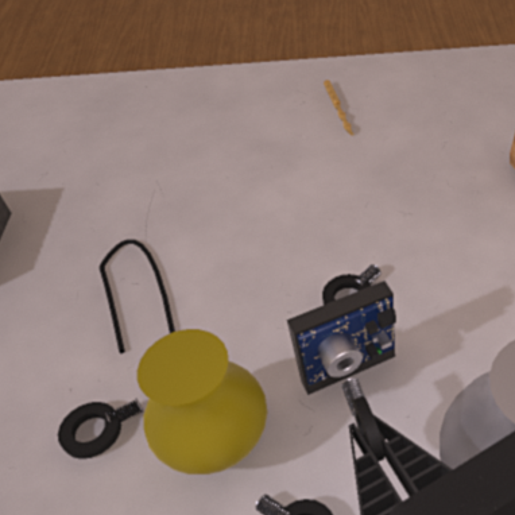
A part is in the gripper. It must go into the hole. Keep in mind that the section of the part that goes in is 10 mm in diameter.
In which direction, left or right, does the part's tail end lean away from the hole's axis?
Left

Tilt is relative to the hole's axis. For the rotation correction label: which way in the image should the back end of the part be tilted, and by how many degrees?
Right, 7°

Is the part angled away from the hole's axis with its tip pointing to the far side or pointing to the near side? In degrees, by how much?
2° to the far side

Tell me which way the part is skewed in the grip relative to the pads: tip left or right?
Right
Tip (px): (349, 382)
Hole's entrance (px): (345, 364)
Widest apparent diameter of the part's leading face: 18 px
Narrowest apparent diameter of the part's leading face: 10 px
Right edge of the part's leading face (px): (358, 379)
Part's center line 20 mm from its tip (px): (361, 413)
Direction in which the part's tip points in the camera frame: [-0.35, -0.70, 0.62]
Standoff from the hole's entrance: 12 mm
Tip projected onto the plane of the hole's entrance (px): (340, 366)
